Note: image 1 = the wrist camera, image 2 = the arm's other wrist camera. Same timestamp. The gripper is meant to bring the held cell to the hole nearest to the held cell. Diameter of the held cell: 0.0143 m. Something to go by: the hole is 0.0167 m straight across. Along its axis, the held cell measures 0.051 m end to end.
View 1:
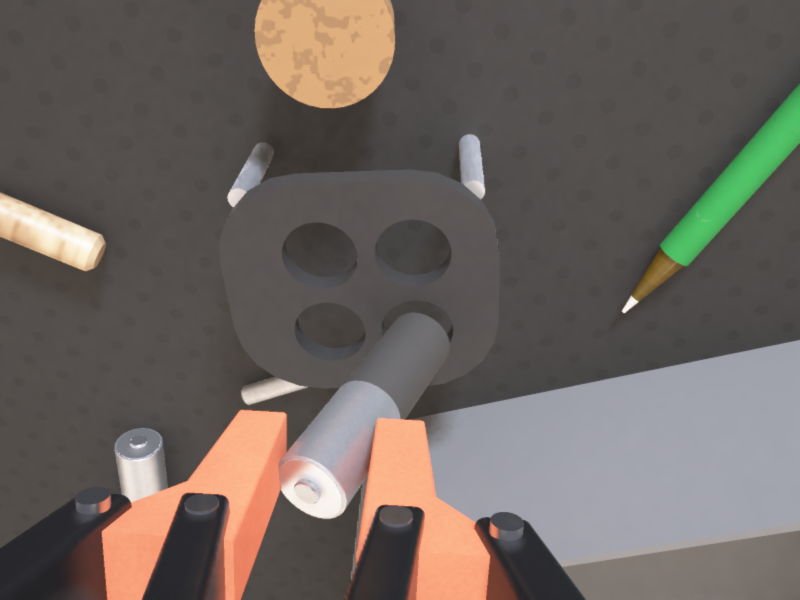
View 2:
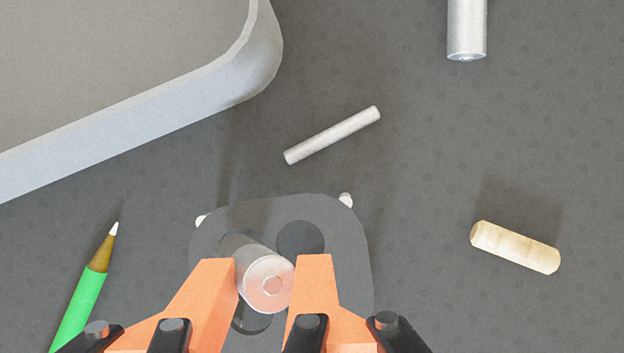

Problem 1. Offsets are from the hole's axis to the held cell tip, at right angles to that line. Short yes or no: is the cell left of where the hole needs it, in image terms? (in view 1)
No
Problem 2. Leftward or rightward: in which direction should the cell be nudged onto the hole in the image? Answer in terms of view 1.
Leftward
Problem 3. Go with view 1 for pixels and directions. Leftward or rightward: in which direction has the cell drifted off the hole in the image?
Rightward
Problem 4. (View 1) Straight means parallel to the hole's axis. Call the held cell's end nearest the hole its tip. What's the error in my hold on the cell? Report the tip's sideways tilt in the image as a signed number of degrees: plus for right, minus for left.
22°
